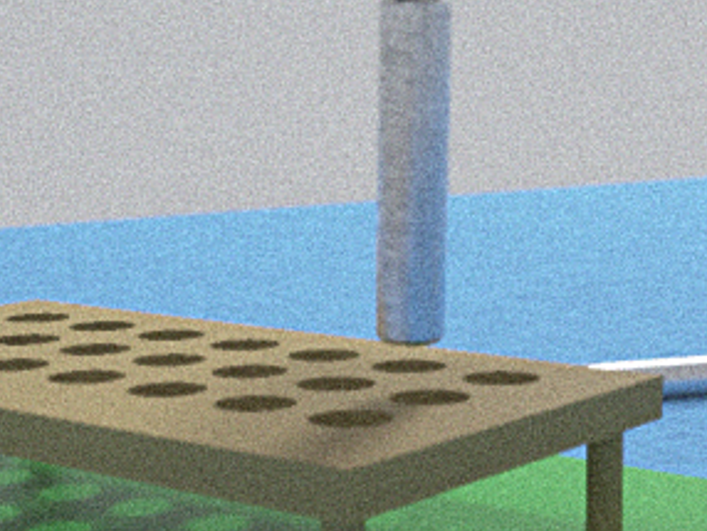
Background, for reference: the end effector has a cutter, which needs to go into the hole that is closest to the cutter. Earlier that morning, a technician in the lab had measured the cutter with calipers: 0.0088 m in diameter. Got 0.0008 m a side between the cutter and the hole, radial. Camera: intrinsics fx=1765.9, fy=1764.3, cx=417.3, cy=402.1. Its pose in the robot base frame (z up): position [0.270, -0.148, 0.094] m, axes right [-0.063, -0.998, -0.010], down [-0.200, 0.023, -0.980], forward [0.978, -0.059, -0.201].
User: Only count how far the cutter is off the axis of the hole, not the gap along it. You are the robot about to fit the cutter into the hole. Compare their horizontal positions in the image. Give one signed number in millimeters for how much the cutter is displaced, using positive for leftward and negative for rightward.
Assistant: +2.4 mm
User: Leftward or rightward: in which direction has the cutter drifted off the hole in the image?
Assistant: Leftward
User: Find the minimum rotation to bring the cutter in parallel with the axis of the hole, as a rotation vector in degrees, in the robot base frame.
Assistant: [-1, 2, 0]
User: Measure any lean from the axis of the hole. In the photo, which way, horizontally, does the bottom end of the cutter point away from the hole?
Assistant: Left
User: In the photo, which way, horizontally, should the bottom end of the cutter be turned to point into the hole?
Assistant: Right
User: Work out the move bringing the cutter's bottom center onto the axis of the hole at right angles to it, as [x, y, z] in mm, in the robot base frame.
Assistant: [-3.1, -2.2, 0.0]
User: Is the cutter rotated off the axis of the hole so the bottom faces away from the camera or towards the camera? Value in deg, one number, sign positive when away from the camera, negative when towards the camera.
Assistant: 1
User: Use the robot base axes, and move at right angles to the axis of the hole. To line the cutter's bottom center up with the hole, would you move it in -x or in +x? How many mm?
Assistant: -x, 3.1 mm
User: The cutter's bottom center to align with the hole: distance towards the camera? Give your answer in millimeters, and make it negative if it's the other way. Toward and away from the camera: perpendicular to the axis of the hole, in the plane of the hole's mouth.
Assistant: 2.9
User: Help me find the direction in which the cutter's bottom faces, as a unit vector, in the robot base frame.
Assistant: [0.03, 0.03, -1.00]
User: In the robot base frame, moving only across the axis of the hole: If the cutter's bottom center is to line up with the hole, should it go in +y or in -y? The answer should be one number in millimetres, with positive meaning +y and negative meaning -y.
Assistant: -2.2
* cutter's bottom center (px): (410, 341)
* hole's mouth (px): (429, 397)
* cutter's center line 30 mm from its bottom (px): (414, 99)
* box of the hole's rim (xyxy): [388, 389, 471, 405]
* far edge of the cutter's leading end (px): (410, 335)
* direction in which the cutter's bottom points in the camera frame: [-0.02, 0.97, 0.23]
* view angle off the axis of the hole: 79°
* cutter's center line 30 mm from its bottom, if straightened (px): (407, 98)
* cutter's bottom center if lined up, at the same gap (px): (429, 344)
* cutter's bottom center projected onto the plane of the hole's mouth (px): (410, 392)
